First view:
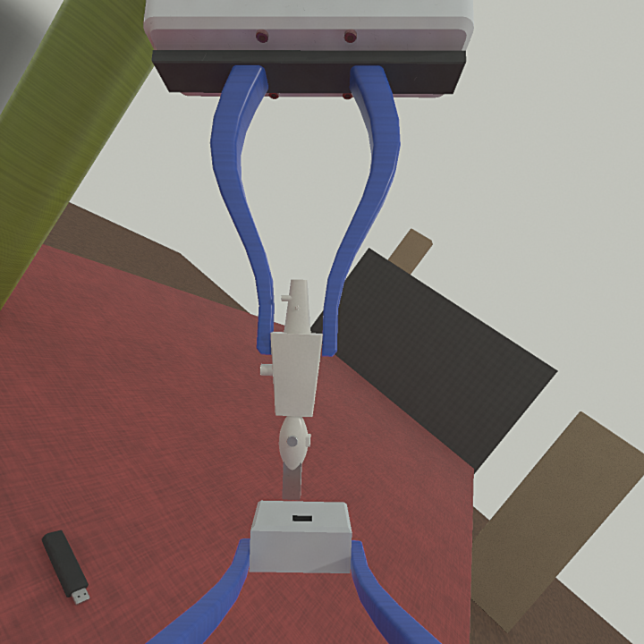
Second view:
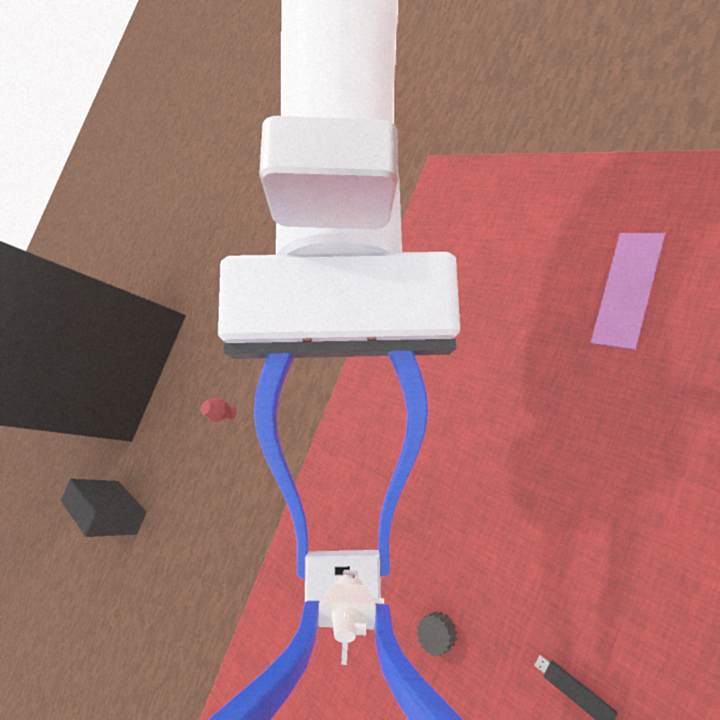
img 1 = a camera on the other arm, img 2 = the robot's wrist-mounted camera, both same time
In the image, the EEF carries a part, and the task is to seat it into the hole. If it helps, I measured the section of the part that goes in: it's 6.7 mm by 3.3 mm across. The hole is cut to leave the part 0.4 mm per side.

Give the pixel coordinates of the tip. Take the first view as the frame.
(291, 497)
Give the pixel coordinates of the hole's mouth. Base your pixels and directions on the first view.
(302, 518)
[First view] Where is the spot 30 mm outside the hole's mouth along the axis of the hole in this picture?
(305, 440)
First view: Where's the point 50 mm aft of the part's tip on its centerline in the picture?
(296, 365)
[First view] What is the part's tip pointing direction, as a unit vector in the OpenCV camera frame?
[-0.04, 1.00, 0.04]
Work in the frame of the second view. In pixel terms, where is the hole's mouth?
(342, 570)
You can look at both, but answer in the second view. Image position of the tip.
(350, 573)
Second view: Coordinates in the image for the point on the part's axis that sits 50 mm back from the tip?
(347, 604)
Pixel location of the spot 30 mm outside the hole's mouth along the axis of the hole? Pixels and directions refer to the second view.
(339, 586)
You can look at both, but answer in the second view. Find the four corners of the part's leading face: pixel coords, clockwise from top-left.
(343, 569), (358, 570), (357, 578), (343, 577)
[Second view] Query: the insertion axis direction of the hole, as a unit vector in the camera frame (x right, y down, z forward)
[0.00, 0.25, 0.97]
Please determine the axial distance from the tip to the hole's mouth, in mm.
7.9 mm
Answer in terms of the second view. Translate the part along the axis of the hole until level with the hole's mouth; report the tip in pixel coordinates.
(351, 570)
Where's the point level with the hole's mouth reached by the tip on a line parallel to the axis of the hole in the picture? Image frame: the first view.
(290, 518)
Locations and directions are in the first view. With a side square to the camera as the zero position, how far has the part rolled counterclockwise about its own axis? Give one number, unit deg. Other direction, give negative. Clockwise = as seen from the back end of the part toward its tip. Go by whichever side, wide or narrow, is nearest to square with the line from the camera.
-5
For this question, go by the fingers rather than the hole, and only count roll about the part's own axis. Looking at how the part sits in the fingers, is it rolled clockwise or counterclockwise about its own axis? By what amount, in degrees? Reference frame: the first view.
0°
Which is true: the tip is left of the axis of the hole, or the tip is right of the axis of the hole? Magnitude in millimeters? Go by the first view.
Left, 4.4 mm
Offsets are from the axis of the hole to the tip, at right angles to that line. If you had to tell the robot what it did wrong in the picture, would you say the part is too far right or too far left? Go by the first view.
I'd say it's too far left.
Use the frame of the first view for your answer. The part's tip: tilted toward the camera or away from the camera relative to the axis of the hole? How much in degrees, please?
0°
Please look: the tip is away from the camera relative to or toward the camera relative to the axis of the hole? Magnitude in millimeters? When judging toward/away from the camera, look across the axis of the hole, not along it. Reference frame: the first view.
Toward, 0.1 mm
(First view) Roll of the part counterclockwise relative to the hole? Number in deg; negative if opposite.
-4
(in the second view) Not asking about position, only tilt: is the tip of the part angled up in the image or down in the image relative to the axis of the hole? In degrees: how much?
0°
